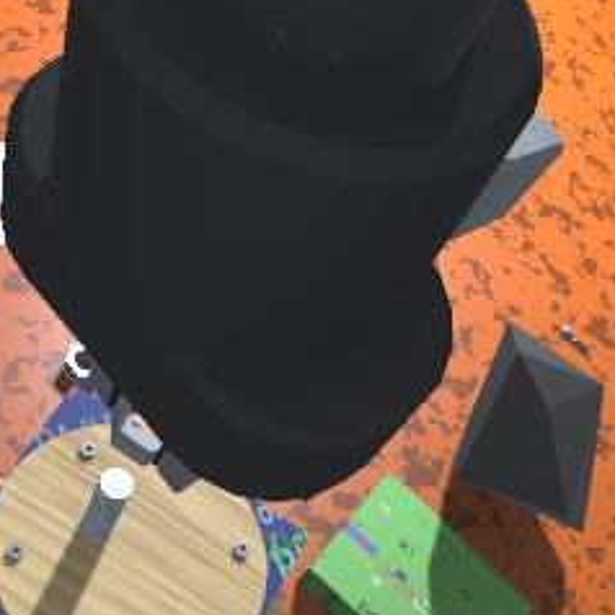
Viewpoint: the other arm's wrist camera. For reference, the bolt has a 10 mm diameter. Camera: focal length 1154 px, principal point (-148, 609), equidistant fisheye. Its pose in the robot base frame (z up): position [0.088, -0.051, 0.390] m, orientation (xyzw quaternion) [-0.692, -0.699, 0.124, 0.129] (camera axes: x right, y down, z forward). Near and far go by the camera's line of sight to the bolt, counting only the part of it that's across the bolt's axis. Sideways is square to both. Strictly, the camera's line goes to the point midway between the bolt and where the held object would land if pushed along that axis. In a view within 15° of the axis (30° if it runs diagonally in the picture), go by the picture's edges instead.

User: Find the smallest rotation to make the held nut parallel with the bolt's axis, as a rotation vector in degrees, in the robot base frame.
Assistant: [2, -2, 0]
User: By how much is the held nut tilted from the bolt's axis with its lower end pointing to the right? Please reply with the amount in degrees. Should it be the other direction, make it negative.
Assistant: -3
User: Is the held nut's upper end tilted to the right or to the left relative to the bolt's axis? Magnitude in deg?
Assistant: right, 3°
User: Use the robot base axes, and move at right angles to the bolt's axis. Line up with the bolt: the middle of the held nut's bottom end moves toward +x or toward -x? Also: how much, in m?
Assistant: +x, 0.0008 m
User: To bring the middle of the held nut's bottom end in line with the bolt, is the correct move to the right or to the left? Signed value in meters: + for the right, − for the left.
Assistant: -0.0004
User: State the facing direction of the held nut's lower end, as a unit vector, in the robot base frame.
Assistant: [-0.04, -0.03, -1.00]
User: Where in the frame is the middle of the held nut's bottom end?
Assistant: (142, 433)
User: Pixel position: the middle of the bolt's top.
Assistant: (116, 483)
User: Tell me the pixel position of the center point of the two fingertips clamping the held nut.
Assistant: (148, 424)
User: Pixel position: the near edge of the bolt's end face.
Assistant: (110, 497)
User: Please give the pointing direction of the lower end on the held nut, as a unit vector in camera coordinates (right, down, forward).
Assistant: [-0.04, 0.31, 0.95]
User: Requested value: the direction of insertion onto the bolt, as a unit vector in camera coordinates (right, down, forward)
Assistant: [-0.01, 0.35, 0.94]
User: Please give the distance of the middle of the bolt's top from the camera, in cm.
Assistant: 30.3 cm
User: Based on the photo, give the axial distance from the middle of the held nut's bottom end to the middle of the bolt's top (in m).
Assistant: 0.0254 m
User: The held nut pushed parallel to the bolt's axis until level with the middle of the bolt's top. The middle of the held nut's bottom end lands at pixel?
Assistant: (119, 480)
